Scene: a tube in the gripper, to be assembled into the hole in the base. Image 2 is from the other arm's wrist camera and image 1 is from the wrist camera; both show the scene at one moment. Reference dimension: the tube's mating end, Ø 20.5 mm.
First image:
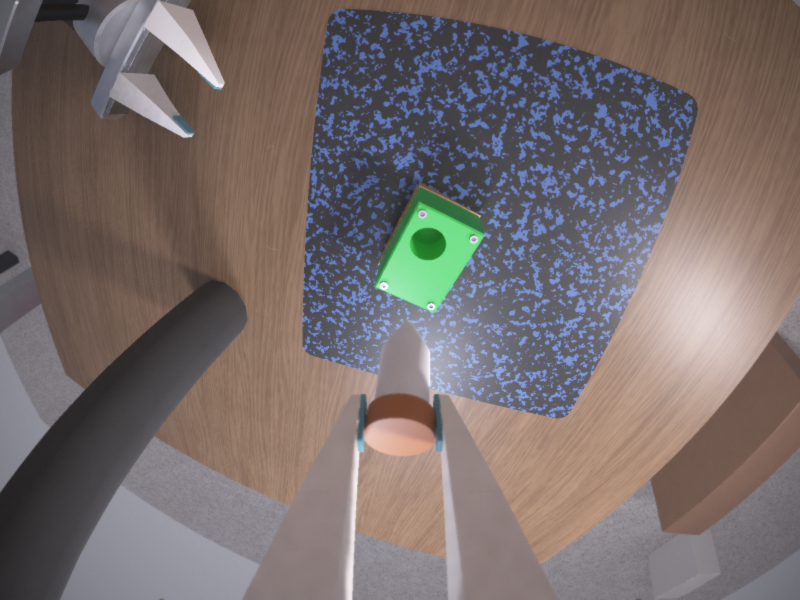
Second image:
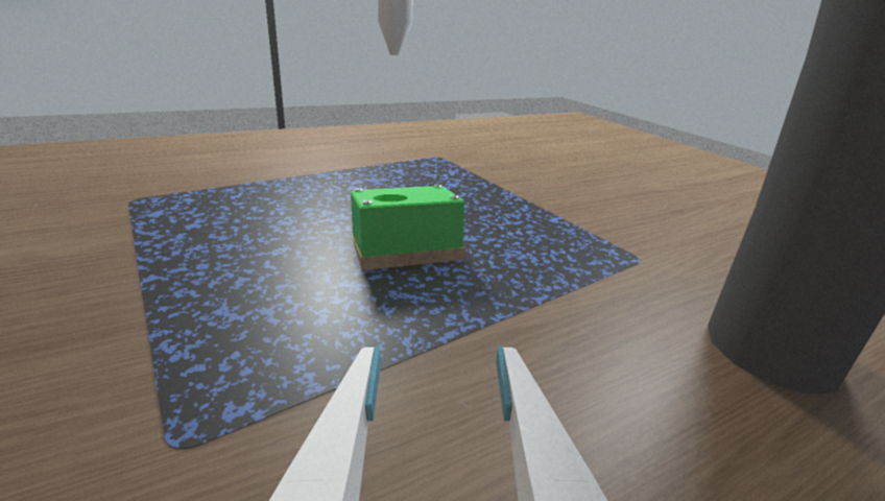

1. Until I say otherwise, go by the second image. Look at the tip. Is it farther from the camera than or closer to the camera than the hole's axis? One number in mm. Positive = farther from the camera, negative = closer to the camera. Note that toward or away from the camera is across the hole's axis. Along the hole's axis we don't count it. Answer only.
-7.8

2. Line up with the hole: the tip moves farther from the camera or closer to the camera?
farther

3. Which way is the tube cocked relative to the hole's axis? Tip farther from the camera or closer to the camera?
closer

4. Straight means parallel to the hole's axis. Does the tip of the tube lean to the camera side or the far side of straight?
It leans to the camera side, by 2.3°.

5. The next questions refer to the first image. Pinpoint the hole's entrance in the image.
(428, 244)

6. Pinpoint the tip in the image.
(407, 325)

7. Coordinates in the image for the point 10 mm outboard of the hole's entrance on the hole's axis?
(427, 251)

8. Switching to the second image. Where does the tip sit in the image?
(394, 55)

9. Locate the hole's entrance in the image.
(390, 197)

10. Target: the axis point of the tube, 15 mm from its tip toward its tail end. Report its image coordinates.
(394, 28)

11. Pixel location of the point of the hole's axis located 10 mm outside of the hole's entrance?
(390, 183)

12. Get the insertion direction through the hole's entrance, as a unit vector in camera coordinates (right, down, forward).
[-0.02, 0.95, 0.31]

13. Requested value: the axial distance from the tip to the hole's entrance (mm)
90.1

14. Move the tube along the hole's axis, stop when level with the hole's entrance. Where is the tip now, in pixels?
(396, 200)

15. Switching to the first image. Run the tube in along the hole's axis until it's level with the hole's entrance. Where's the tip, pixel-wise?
(414, 241)

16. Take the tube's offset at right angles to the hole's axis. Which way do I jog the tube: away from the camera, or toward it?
away
